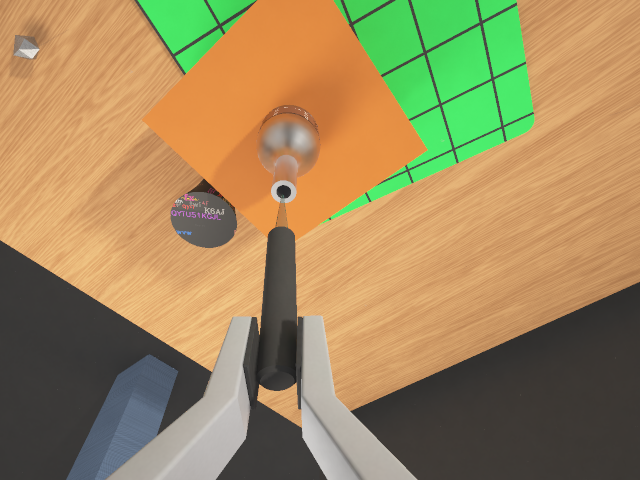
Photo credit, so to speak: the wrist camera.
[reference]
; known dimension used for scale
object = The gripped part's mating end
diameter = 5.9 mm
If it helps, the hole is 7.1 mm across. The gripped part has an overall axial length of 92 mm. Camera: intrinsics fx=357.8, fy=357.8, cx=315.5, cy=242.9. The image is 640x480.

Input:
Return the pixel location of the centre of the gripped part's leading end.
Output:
x=282, y=195
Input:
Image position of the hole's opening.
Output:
x=283, y=192
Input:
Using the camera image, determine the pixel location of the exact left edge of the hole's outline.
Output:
x=276, y=191
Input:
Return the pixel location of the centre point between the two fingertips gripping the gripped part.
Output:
x=279, y=338
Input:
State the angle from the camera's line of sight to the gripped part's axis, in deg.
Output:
29°
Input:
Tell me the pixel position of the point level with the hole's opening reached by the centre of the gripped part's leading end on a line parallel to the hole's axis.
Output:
x=283, y=187
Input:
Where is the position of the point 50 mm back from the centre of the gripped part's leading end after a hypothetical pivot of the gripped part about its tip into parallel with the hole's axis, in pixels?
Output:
x=275, y=264
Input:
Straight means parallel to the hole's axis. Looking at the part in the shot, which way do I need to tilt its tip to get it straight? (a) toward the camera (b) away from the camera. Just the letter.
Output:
b
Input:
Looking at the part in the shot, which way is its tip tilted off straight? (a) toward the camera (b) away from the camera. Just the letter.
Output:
a
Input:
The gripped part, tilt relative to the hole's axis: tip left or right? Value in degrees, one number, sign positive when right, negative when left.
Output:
-2
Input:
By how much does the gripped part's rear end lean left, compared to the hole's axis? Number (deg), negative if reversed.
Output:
-2
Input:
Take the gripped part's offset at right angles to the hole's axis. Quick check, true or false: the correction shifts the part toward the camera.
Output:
False
